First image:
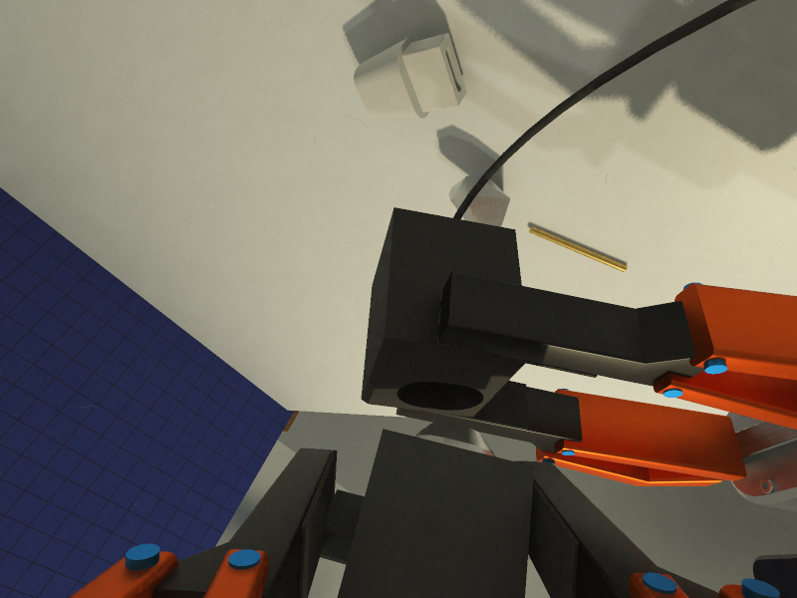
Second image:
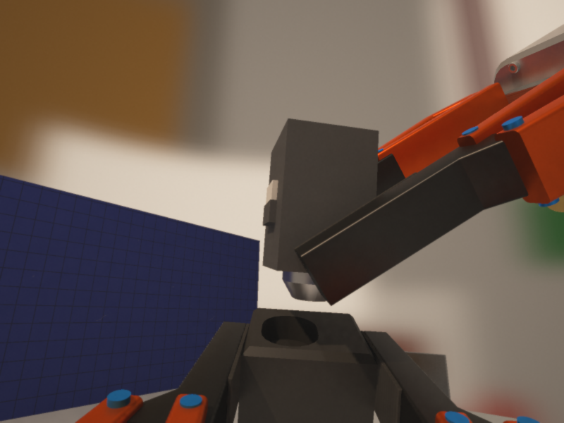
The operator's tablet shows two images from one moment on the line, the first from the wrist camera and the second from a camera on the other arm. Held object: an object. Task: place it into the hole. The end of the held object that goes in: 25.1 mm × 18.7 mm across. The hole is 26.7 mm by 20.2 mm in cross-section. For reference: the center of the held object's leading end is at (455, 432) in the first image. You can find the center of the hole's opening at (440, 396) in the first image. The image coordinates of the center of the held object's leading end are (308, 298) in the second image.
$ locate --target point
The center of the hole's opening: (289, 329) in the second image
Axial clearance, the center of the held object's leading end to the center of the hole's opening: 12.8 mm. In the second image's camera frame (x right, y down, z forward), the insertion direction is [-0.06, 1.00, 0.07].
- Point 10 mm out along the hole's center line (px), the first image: (440, 428)
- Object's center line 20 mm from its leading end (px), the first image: (442, 505)
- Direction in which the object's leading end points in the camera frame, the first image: [0.23, -0.78, 0.58]
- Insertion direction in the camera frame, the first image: [0.05, -0.83, 0.56]
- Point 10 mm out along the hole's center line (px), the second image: (291, 302)
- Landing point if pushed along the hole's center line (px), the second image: (306, 333)
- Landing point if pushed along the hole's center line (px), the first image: (454, 390)

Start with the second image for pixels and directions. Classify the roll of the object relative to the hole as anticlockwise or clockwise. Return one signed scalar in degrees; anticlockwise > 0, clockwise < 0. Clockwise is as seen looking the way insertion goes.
+10

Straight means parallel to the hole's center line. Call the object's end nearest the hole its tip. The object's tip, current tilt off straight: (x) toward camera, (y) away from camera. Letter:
x

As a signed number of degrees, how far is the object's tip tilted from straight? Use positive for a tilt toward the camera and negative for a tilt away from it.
+11°

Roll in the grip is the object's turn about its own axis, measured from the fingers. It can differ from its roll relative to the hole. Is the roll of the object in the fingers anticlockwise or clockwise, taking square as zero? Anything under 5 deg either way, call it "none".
none

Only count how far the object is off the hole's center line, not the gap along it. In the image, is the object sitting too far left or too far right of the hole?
Right

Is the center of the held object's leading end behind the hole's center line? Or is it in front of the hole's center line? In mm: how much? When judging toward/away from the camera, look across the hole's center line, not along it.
In front, 2.5 mm

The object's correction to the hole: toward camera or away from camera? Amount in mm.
Away from camera, 2.5 mm.
